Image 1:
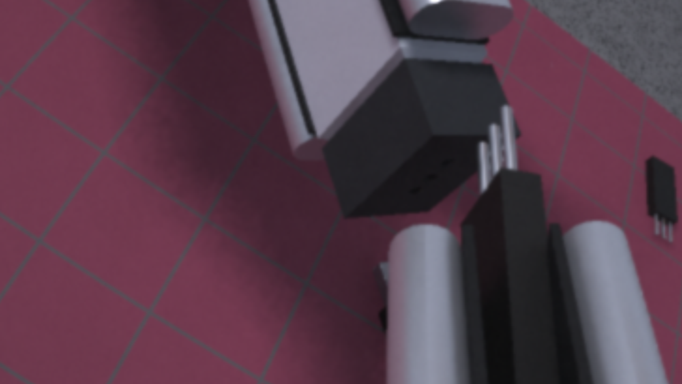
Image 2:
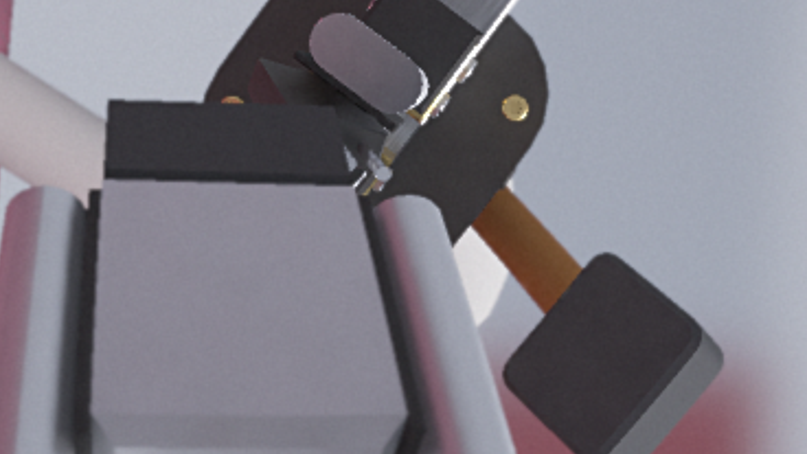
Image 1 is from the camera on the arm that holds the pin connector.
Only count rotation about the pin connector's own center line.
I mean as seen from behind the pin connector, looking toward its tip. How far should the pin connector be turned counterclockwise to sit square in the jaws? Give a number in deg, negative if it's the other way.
18
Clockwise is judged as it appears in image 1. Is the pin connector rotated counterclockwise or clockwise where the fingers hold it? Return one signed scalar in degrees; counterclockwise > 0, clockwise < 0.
-18
